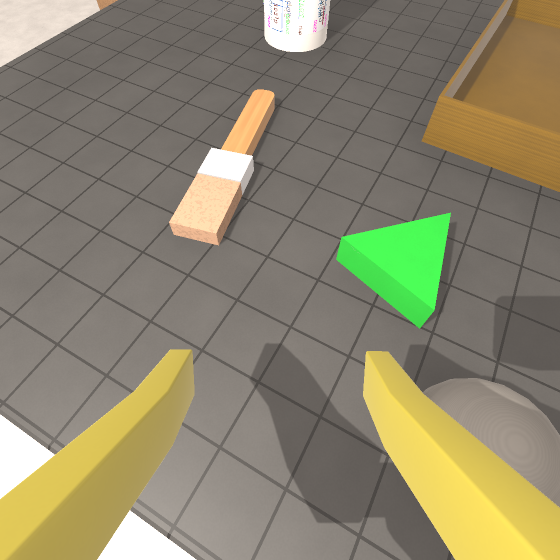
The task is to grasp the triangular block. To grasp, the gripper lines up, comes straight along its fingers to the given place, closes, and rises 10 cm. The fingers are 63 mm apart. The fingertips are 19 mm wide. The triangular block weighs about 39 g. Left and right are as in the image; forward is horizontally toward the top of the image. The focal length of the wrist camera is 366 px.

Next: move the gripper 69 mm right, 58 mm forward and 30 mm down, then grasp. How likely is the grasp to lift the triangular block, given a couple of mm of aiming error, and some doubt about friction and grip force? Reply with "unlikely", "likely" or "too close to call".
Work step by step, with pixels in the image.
Open fingertips: (350, 281) and (470, 282)
Their height above the table: 22 mm
Way in: clear.
The fingers overlap it by 10 mm from their tips.
They meet a corner or a slope.
That's too steep for friction to hold.
Answer: unlikely

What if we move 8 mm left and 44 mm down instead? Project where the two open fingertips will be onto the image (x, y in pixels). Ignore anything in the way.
(195, 401) and (328, 402)

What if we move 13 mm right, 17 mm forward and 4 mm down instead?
(233, 335) and (390, 336)
